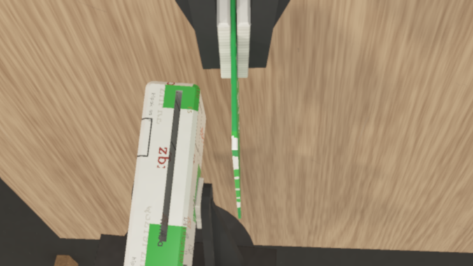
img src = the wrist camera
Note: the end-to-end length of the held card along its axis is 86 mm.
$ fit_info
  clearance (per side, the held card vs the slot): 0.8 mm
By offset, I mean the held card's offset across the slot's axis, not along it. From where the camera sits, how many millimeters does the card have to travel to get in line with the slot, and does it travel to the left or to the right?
24 mm, to the left
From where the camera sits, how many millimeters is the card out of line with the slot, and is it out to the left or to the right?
24 mm, to the right
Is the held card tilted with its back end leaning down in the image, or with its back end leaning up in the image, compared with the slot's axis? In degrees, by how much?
up, 2 deg
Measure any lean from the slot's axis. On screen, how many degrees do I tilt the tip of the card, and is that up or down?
2°, up
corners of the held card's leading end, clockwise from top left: (236, 70), (238, 70), (240, 214), (238, 214)
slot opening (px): (171, 163)
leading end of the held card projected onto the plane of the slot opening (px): (238, 146)
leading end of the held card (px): (238, 140)
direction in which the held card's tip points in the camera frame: [0.06, 0.21, 0.98]
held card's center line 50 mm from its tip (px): (236, 81)
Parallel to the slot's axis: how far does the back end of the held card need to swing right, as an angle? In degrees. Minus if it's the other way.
1
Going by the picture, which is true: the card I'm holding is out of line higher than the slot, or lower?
higher
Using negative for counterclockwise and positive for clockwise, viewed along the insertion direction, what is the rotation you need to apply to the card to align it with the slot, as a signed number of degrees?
+5°
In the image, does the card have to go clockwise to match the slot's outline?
Yes.
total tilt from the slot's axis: 2 deg
